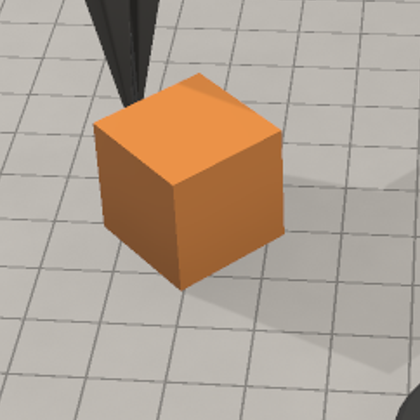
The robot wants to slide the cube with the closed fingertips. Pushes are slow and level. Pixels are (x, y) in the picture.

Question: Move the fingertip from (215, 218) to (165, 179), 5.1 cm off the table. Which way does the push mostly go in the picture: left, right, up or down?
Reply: left

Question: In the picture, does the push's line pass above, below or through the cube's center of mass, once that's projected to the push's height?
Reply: Below it

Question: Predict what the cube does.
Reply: It slides, and turns clockwise by about 15° (seen from above).
